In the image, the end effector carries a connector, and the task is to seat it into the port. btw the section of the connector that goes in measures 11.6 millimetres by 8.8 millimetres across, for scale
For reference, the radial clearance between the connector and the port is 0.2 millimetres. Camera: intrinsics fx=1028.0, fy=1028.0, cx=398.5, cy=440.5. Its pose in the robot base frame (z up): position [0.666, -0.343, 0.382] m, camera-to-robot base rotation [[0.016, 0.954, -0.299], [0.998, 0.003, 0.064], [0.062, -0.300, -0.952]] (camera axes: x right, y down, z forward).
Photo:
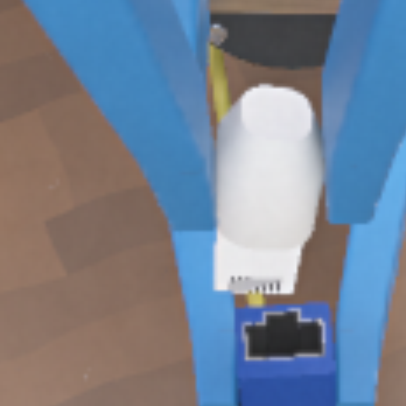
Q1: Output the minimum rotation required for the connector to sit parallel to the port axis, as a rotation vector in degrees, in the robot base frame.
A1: [9, -6, 3]
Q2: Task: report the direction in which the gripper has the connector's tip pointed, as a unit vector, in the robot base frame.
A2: [0.18, -0.15, -0.97]
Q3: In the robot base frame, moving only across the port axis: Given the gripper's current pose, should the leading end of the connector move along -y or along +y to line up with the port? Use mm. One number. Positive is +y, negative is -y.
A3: 4.5
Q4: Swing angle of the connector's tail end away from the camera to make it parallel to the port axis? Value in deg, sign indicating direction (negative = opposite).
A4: 7
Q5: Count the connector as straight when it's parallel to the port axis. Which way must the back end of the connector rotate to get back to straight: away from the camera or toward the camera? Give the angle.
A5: Away from the camera, 7°
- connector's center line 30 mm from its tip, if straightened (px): (236, 114)
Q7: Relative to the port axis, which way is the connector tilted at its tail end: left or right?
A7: right
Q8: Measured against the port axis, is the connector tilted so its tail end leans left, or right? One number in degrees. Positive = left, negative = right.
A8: -9
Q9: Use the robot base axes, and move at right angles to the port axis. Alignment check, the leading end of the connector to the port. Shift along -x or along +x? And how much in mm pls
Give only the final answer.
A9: +x, 4.9 mm
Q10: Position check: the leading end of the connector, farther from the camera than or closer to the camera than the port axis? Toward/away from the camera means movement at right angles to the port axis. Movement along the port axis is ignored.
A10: farther
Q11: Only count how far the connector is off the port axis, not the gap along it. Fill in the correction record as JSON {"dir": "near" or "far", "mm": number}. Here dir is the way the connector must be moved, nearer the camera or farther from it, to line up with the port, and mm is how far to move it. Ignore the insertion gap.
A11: {"dir": "near", "mm": 5.6}
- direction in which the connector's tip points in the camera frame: [-0.21, 0.47, 0.86]
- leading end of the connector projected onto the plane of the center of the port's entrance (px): (257, 315)
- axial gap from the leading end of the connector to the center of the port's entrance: 9.0 mm
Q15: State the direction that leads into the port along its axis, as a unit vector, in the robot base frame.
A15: [0.29, 0.01, -0.96]
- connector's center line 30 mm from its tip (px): (273, 134)
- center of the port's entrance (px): (284, 339)
